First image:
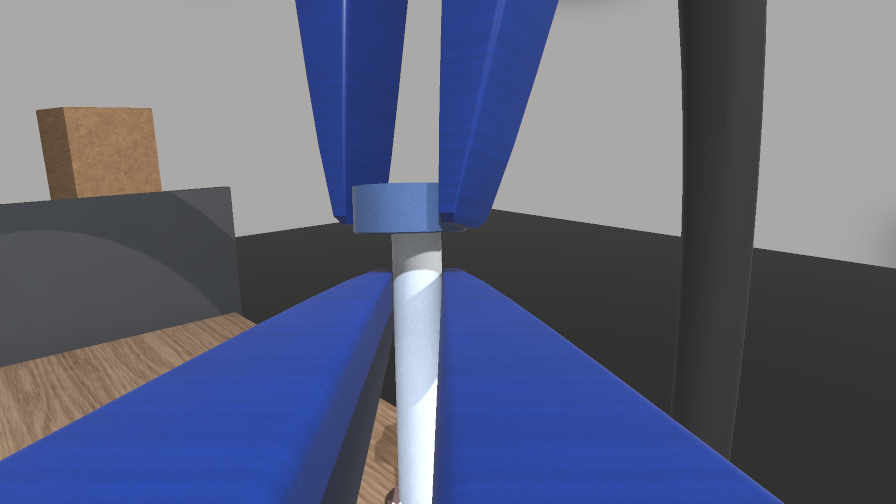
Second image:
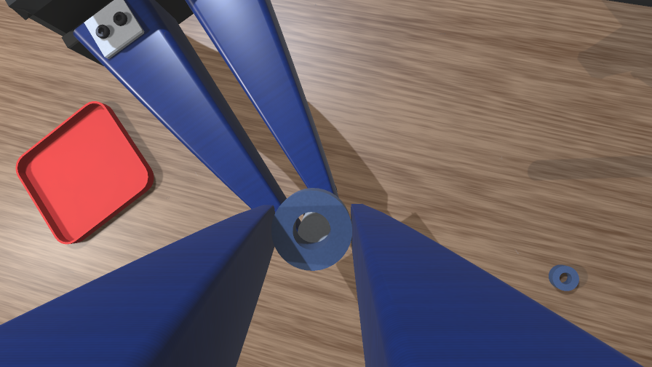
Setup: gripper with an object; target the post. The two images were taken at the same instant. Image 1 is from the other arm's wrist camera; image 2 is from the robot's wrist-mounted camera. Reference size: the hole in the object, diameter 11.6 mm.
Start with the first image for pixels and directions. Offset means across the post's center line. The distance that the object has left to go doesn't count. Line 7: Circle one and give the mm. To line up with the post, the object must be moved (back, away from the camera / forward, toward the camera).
Back, away from the camera, 2.3 mm
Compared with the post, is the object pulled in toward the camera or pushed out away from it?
Pulled in
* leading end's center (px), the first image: (410, 232)
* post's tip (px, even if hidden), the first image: (416, 232)
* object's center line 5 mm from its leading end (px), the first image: (409, 209)
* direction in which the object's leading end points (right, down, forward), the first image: [0.02, 1.00, 0.06]
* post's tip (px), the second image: (314, 232)
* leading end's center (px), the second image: (313, 225)
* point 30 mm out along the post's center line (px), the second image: (308, 255)
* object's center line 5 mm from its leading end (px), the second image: (312, 227)
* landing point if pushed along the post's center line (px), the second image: (313, 225)
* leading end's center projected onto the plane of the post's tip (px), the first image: (410, 232)
